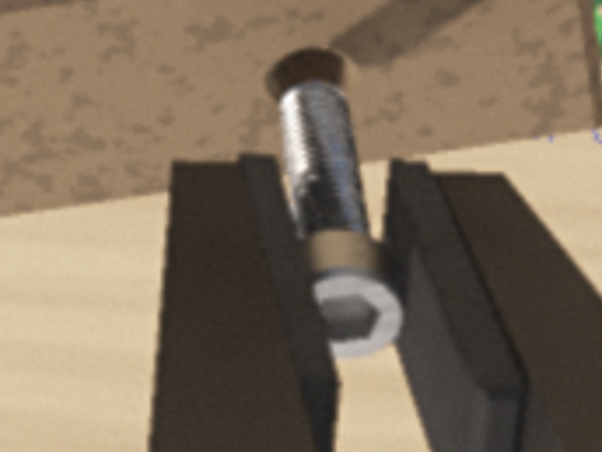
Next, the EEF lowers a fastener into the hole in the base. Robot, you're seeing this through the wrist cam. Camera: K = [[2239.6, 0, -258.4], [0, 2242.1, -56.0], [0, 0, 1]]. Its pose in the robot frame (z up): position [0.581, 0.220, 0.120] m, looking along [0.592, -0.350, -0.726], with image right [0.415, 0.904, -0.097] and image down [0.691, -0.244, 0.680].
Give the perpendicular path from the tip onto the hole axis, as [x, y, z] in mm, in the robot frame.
[0.1, 0.0, 0.0]

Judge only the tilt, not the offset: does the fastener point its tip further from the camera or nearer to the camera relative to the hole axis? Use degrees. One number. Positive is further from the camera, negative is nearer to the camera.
+12

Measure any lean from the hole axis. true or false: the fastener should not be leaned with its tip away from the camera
true

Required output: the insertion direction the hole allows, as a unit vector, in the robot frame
[0.00, 0.00, -1.00]

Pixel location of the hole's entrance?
(311,79)

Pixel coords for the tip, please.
(314,108)

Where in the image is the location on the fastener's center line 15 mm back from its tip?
(339,273)

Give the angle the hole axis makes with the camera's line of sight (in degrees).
47°

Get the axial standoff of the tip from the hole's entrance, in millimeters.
2.3 mm

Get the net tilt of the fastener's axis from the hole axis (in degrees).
12°
